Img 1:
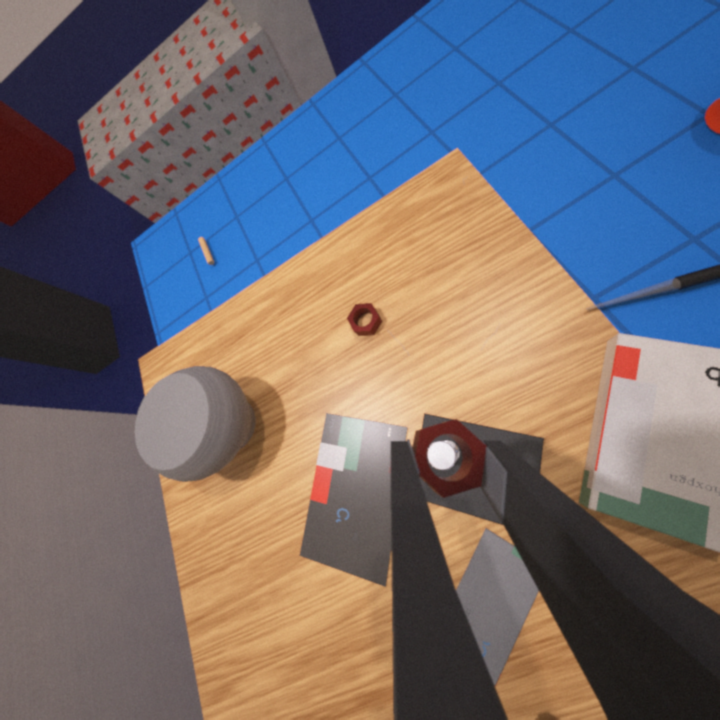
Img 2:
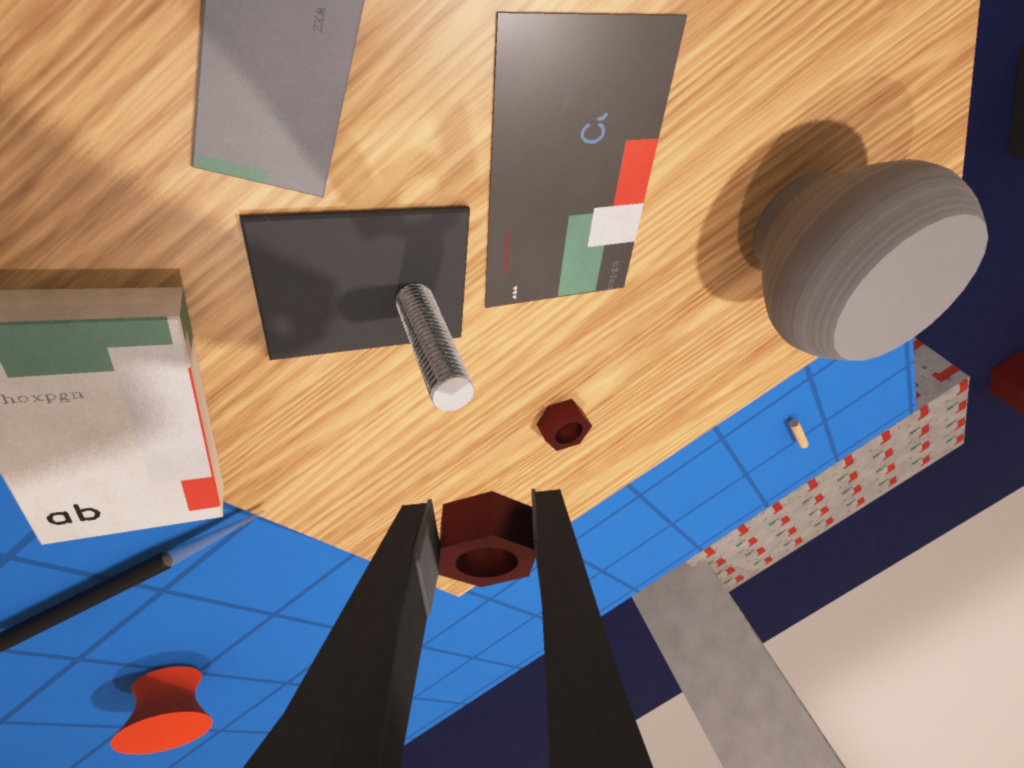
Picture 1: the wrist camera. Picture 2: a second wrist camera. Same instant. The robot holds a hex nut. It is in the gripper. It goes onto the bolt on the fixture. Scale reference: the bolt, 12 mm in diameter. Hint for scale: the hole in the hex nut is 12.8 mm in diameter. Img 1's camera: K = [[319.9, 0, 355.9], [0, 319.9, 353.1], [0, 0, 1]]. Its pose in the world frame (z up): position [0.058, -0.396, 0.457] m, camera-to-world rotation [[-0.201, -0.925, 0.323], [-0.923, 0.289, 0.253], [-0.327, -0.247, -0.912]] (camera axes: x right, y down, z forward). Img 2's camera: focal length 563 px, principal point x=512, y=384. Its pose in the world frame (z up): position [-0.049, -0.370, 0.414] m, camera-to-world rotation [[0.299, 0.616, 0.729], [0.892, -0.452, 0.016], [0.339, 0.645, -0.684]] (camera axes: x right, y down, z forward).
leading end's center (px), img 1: x=441, y=455
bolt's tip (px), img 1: x=441, y=455
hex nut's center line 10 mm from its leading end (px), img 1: x=449, y=457
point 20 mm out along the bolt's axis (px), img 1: x=436, y=457
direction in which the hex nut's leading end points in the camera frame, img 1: [0.03, 0.27, 0.96]
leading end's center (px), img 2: x=486, y=518
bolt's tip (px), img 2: x=453, y=395
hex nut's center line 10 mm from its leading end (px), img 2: x=486, y=562
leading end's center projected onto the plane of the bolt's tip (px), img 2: x=442, y=403
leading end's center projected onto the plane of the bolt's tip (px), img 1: x=449, y=451
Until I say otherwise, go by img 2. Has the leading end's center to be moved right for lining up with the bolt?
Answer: yes
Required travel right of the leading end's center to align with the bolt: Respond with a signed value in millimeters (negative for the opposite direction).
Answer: 3.4
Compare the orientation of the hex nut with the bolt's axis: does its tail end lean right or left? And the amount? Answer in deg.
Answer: 17 degrees left
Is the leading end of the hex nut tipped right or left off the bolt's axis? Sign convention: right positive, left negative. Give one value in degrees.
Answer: 17
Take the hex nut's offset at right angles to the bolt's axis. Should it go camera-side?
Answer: Yes.
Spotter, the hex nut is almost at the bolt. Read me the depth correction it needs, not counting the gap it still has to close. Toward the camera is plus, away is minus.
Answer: +1.2 mm
